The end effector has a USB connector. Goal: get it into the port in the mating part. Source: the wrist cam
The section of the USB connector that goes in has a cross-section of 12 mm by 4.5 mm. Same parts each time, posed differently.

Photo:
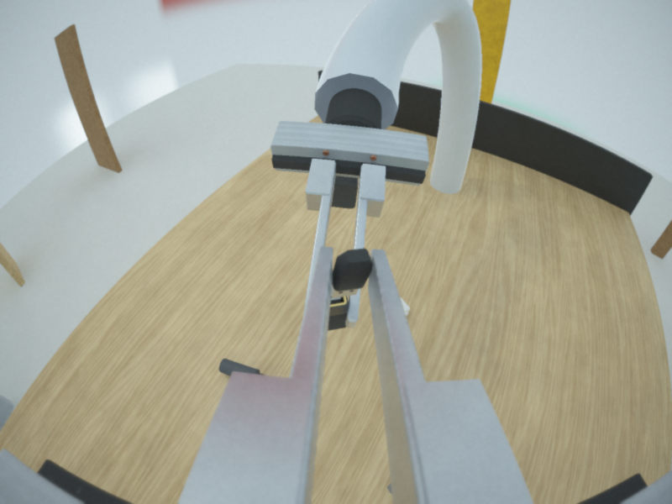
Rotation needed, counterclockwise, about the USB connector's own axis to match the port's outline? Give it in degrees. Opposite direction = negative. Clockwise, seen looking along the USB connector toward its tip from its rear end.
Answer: -1
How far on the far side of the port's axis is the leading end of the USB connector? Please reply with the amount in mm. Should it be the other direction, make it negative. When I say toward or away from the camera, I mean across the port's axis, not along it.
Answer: -3
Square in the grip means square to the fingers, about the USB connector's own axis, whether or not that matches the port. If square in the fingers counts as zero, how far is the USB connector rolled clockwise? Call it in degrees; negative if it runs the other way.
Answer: -15
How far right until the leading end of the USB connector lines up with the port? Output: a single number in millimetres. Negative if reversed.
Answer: -5
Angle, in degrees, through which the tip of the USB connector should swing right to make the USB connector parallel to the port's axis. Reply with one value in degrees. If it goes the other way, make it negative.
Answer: +8
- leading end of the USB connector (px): (343, 292)
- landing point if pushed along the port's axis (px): (342, 305)

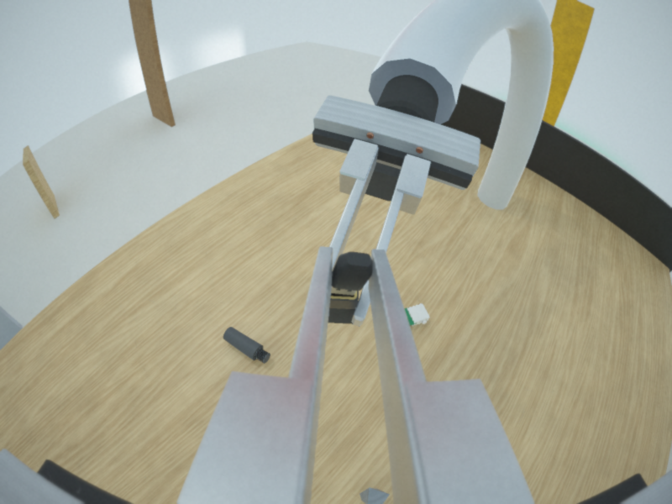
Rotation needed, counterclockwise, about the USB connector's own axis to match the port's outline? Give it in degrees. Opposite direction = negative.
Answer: 0
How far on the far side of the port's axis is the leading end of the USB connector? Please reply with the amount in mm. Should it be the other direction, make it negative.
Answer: 0
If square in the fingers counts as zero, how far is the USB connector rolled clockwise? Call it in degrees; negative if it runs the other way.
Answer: 0
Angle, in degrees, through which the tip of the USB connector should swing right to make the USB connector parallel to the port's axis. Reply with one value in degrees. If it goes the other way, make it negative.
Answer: +10
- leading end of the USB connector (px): (341, 289)
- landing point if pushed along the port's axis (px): (341, 291)

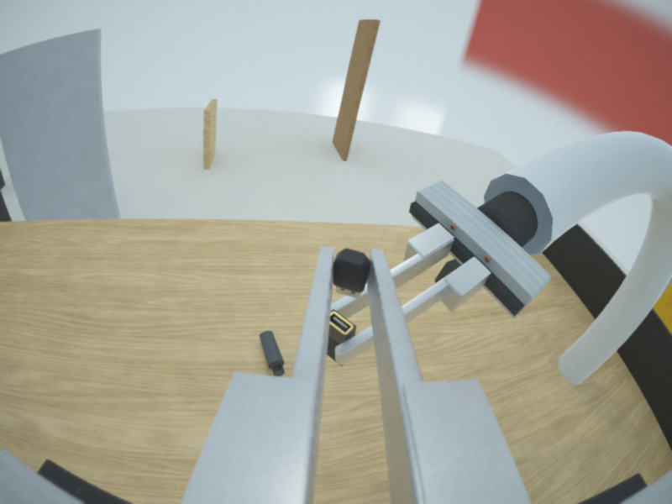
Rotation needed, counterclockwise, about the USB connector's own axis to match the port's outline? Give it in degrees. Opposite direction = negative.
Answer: -23
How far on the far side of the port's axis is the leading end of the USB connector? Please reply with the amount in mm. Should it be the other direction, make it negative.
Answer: +4
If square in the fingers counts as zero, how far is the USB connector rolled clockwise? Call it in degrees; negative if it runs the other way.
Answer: +15
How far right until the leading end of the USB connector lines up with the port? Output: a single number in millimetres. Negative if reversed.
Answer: -3
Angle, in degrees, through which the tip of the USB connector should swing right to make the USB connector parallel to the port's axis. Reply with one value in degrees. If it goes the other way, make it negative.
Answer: 0
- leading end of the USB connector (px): (348, 291)
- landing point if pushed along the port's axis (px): (345, 316)

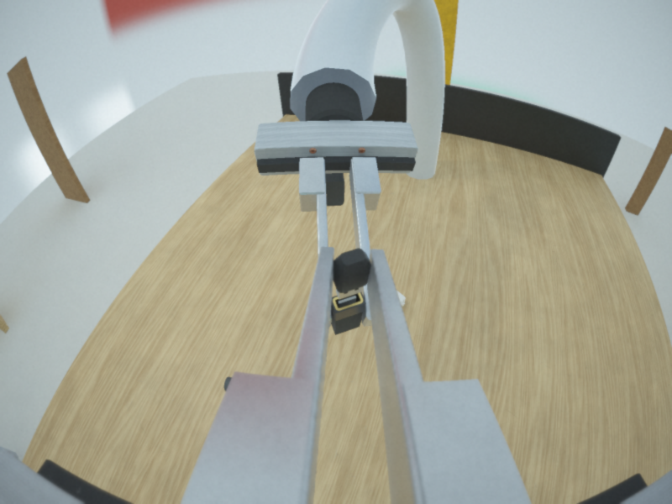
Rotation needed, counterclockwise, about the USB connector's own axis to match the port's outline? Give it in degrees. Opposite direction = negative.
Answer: 0
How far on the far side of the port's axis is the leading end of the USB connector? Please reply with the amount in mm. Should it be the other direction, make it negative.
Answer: 0
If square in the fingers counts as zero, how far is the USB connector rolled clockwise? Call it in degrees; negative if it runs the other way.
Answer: -22
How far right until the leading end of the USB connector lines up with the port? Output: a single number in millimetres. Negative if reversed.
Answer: 0
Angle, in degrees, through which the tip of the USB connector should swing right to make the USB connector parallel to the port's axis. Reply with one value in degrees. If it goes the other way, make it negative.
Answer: 0
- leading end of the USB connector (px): (349, 291)
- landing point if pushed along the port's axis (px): (348, 300)

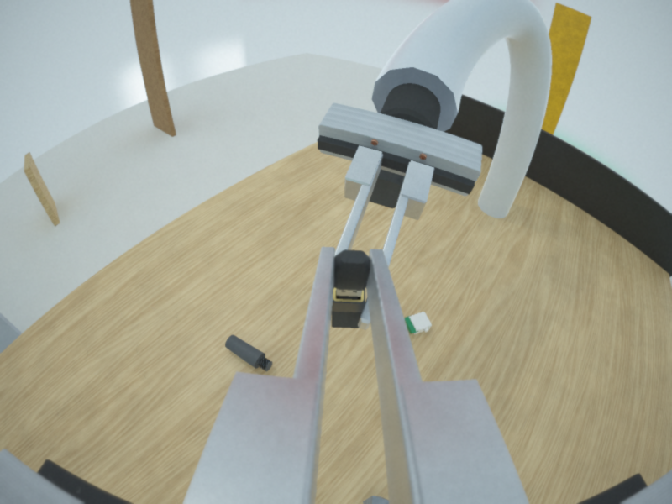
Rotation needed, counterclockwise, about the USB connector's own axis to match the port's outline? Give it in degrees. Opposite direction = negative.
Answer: 0
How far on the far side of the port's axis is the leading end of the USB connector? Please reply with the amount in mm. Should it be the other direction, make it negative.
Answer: 0
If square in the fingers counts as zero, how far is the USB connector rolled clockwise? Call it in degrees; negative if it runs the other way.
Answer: 0
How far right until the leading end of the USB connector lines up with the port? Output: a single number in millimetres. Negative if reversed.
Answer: 0
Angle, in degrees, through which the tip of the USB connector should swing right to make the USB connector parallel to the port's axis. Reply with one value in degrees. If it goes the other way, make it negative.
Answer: 0
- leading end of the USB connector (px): (348, 291)
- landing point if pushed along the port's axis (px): (348, 294)

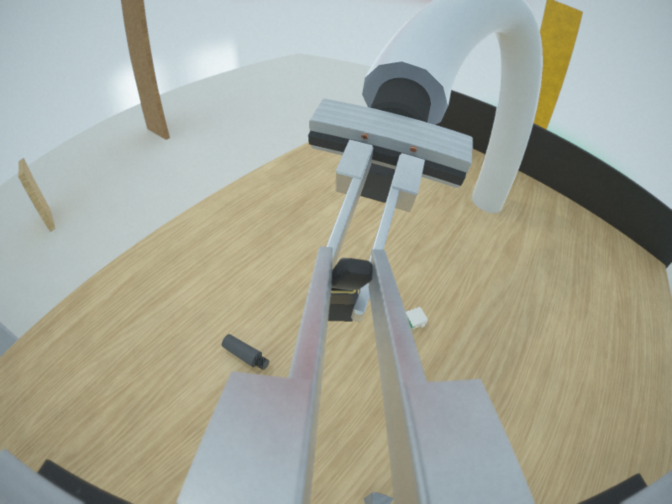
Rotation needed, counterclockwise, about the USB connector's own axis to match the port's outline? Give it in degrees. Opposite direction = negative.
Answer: +3
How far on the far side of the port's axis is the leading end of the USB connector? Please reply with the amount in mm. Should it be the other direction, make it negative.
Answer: 0
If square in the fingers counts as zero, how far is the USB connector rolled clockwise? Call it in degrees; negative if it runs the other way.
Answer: +2
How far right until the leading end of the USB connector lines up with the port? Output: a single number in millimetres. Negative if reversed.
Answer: 0
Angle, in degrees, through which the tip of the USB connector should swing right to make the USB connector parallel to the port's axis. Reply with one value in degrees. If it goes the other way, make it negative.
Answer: +11
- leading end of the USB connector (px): (341, 284)
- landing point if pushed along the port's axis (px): (341, 285)
